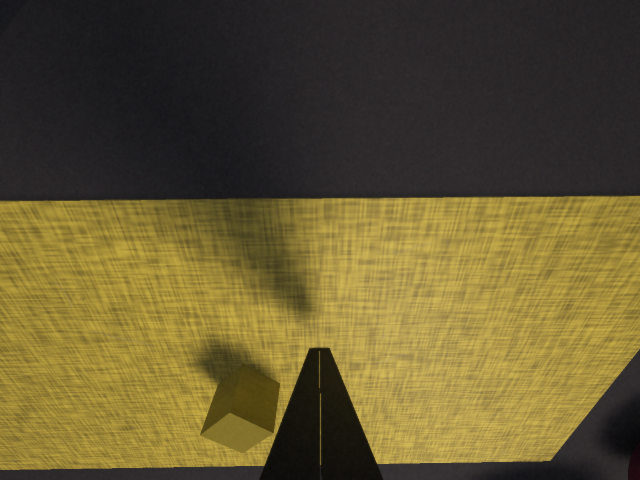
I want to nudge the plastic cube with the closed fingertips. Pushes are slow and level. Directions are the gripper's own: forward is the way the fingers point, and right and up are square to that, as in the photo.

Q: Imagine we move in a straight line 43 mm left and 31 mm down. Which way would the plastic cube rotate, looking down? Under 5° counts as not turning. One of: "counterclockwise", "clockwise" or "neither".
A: counterclockwise
